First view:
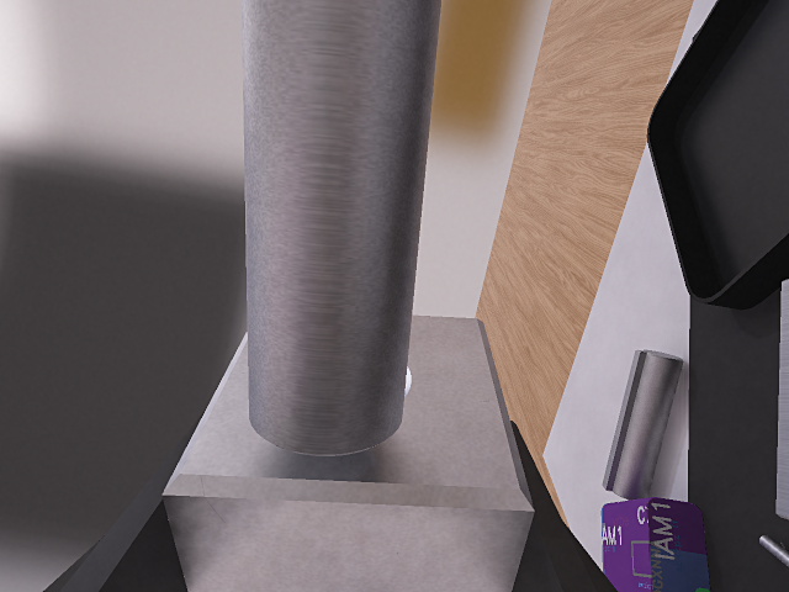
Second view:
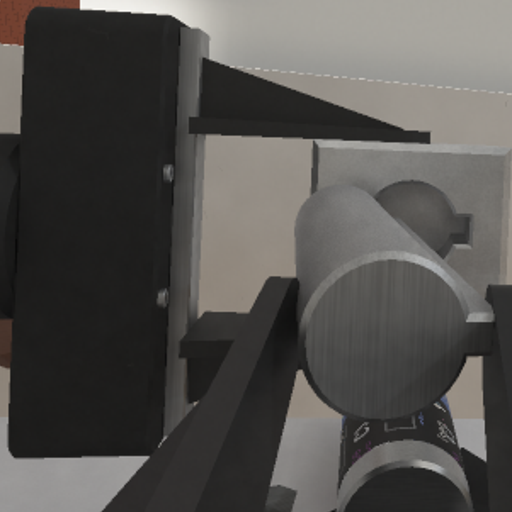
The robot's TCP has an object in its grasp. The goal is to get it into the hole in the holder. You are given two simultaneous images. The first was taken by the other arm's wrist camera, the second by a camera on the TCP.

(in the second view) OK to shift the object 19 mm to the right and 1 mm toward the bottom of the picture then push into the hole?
No. Tilt the object's tail end 11 deg to the left, pivoting on its tip. Then make that move, and guide it straight in.
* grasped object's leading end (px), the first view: (327, 415)
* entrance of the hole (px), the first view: (342, 375)
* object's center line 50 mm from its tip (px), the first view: (340, 66)
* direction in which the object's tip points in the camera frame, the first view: [-0.08, 0.94, 0.32]
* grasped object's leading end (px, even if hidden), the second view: (340, 228)
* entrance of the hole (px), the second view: (410, 229)
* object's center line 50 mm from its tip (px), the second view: (357, 269)
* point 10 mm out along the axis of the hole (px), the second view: (409, 234)
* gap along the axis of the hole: 6 mm
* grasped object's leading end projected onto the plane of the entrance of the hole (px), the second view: (343, 225)
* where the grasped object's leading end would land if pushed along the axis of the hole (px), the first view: (328, 444)
